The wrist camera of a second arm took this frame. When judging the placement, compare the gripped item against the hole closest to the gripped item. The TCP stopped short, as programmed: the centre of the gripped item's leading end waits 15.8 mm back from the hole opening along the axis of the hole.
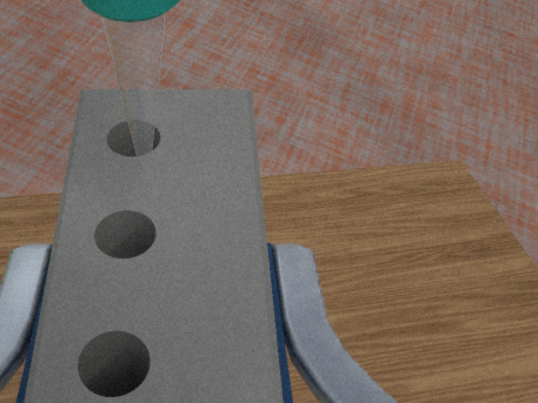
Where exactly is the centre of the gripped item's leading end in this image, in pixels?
(145, 167)
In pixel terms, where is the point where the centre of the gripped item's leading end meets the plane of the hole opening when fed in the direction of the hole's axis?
(149, 232)
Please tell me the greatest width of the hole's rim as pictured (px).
62
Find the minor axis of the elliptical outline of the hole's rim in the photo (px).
48
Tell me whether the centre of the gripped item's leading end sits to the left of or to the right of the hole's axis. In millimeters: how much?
4.2 mm right
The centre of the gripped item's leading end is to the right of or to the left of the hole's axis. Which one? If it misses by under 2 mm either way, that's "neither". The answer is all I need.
right
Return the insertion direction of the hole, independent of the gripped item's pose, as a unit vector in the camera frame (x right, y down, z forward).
[0.00, 0.67, 0.74]
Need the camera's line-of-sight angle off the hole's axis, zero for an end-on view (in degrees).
38.8
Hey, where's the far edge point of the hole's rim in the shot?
(123, 210)
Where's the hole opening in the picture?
(125, 233)
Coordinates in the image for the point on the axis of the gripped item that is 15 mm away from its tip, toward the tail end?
(139, 90)
